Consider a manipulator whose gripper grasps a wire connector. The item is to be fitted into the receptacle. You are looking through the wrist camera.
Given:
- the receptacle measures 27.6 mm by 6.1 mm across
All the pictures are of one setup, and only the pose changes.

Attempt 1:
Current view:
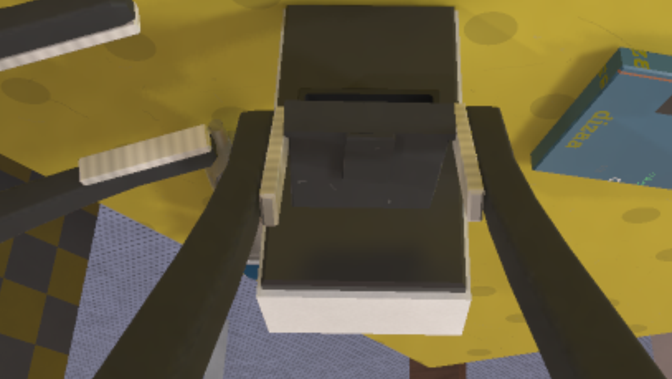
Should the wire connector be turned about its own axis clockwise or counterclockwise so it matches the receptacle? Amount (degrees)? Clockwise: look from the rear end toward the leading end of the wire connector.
2.1° clockwise

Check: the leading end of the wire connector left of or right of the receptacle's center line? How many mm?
2 mm left

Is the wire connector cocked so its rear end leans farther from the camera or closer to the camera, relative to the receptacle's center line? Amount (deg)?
0.4° closer
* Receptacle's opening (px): [368, 105]
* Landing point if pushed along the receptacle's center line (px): [361, 203]
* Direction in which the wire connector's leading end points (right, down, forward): [-0.06, 0.51, 0.86]
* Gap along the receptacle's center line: 3 mm

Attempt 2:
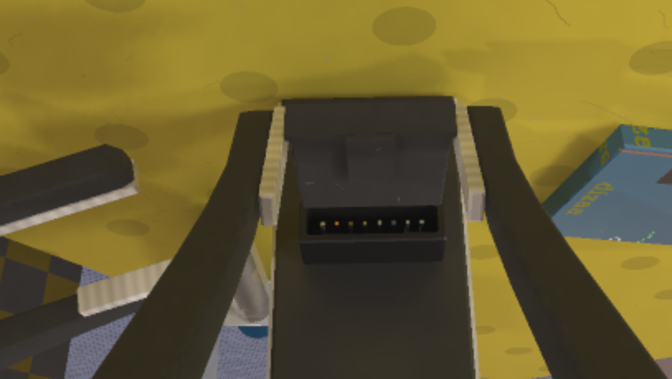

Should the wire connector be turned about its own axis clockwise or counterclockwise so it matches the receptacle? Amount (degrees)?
0.0°

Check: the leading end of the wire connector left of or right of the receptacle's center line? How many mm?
0 mm

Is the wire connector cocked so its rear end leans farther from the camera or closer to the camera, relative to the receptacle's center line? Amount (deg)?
0.0°
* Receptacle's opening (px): [372, 220]
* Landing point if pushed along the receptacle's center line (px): [372, 220]
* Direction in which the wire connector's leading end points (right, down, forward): [0.01, 0.50, 0.87]
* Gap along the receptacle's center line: 12 mm

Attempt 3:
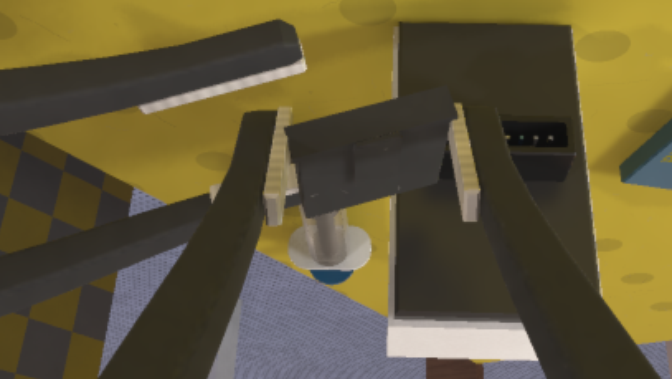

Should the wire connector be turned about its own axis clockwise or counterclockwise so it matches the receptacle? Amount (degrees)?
18.4° clockwise

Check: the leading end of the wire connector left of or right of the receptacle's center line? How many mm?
25 mm left

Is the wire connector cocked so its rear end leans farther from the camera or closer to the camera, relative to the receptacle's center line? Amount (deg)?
2.9° closer
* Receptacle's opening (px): [501, 133]
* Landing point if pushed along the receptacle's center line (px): [369, 197]
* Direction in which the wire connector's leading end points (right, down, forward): [-0.02, 0.45, 0.90]
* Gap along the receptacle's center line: 4 mm

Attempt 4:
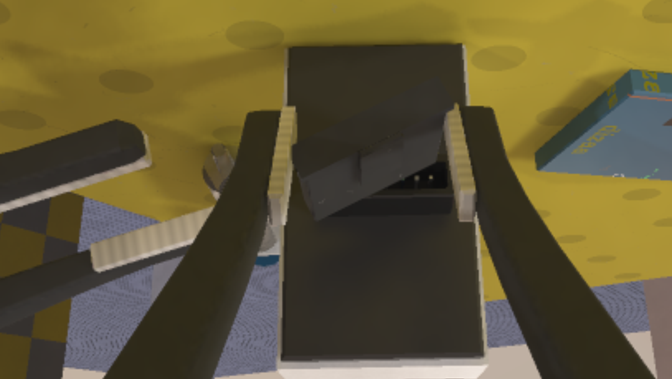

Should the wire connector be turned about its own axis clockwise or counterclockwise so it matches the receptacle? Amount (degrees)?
26.2° clockwise

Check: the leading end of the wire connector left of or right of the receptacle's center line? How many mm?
2 mm left

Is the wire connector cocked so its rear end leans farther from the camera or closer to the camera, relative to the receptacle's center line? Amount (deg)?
2.0° closer
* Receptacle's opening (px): [381, 176]
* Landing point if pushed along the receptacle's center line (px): [370, 193]
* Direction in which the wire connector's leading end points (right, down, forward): [0.00, 0.36, 0.93]
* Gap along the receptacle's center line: 8 mm

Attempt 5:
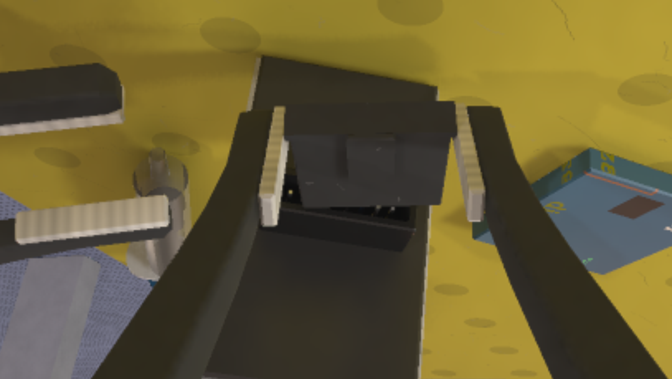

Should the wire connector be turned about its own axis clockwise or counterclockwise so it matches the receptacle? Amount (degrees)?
6.5° clockwise

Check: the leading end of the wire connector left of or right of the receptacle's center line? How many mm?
5 mm right
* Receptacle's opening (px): [343, 197]
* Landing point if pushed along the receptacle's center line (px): [368, 202]
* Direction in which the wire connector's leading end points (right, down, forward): [0.01, 0.50, 0.87]
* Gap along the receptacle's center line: 4 mm

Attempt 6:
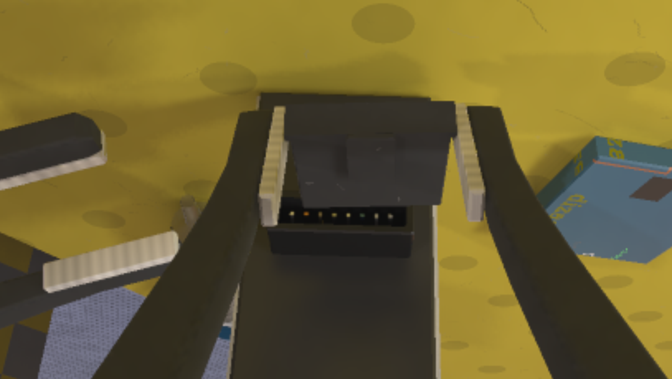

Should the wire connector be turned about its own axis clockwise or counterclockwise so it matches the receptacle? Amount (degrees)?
2.2° clockwise

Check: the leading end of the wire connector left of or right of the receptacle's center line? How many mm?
6 mm right

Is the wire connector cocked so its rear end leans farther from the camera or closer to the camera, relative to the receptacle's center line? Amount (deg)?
1.7° closer
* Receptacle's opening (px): [341, 211]
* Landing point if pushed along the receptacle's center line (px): [370, 222]
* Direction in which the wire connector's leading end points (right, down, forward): [0.01, 0.50, 0.87]
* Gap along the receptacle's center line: 13 mm

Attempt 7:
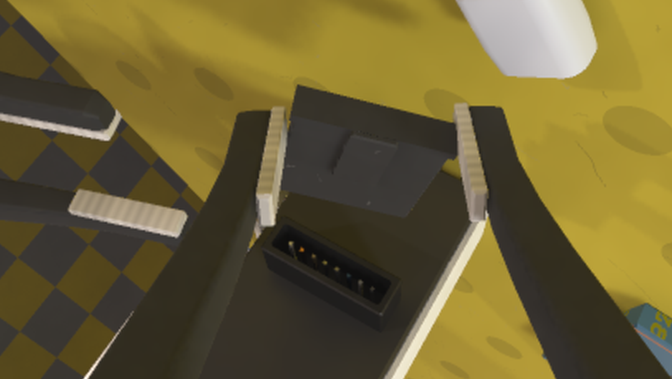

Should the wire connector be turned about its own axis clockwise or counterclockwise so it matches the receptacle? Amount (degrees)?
22.4° clockwise

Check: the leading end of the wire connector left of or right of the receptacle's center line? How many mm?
4 mm right

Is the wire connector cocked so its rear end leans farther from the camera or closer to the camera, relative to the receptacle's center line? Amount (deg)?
3.1° closer
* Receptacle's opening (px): [330, 263]
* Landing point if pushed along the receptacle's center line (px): [345, 238]
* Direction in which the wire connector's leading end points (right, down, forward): [-0.24, 0.47, 0.85]
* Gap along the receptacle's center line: 24 mm

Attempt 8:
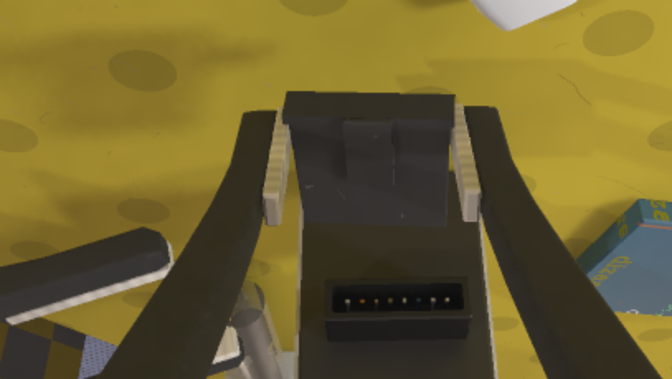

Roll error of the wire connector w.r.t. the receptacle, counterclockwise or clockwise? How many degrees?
5.0° clockwise

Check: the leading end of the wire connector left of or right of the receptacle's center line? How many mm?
5 mm left

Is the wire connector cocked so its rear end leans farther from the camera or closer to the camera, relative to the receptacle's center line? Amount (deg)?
9.6° farther
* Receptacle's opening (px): [397, 297]
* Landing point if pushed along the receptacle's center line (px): [376, 266]
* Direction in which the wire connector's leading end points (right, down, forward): [0.04, 0.69, 0.72]
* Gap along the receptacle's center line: 24 mm
